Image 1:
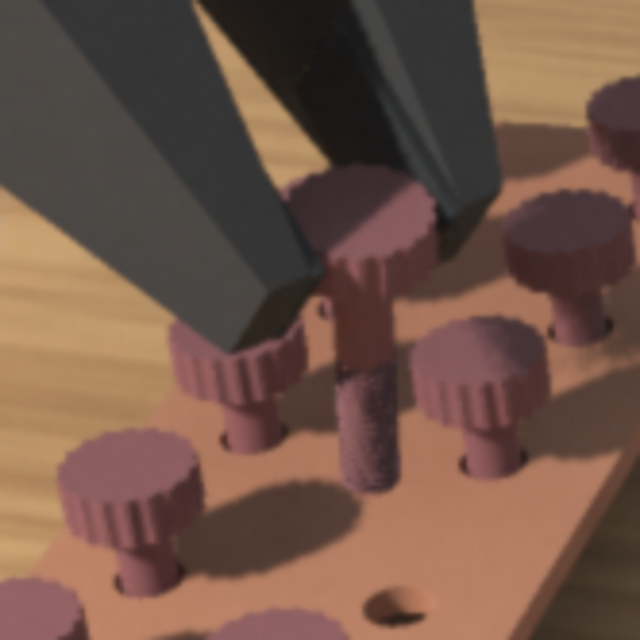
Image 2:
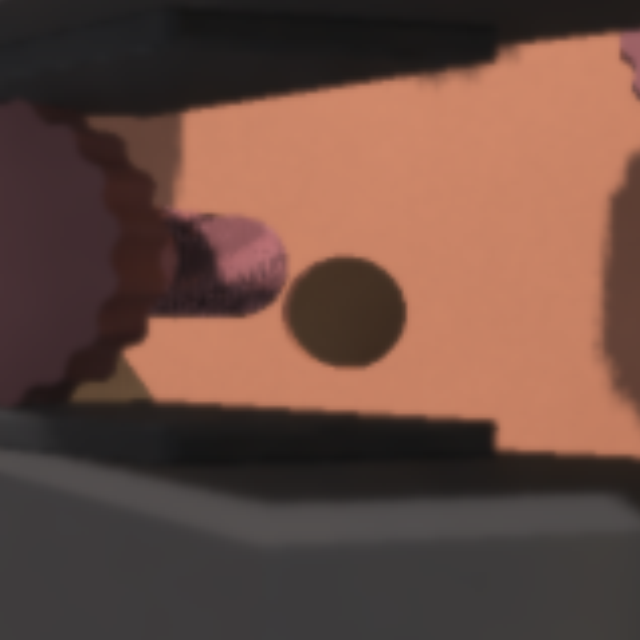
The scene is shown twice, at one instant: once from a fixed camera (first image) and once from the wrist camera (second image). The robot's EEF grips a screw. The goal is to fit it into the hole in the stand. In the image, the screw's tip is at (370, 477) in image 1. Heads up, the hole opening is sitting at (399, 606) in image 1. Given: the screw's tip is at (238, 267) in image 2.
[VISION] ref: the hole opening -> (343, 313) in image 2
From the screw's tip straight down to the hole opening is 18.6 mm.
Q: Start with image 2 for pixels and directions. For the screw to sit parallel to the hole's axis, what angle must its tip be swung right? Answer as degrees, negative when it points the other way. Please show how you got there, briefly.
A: Tip at (238, 267)
20 mm back along its center line: (92, 259)
If it were straight, that would be at (171, 261)
The difference has a component of 81.0 px left
At about 20.74 px/mm, that's 81.0 / 20.74 = 3.9 mm
Its back end leans asin(3.9 / 20) = 11° that way, so its tip points right
So: -11
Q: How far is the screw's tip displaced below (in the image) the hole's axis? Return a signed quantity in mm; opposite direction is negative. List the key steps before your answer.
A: Tip at (238, 267), hole at (343, 313)
Gap along the axis ≈ 18.6 mm
Pushed straight in, it lands at (285, 271)
Its miss has a component of 41.7 px toward the top of the picture
Scale that way ≈ 15.27 px/mm
Offset = 41.7 / 15.27 = 2.7 mm
So: -2.7
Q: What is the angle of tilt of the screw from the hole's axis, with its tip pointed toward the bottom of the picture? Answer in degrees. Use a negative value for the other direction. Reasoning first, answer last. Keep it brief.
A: Tip at (238, 267)
20 mm back along its center line: (92, 259)
If it were straight, that would be at (171, 261)
The difference has a component of 3.4 px toward the top of the picture
At about 20.13 px/mm, that's 3.4 / 20.13 = 0.2 mm
Its back end leans asin(0.2 / 20) = 1° that way, so its tip points toward the bottom of the picture
So: 1
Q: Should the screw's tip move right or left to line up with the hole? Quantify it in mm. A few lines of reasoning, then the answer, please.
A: Tip at (238, 267), hole at (343, 313)
Gap along the axis ≈ 18.6 mm
Pushed straight in, it lands at (285, 271)
Its miss has a component of 58.6 px left
Scale that way ≈ 16.43 px/mm
Offset = 58.6 / 16.43 = 3.6 mm
So: Right, 3.6 mm
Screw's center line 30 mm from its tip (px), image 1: (359, 239)
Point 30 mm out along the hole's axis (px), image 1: (358, 354)
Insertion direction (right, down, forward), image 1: [0.04, 0.80, 0.59]
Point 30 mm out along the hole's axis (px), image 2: (274, 316)
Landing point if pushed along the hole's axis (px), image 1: (396, 631)
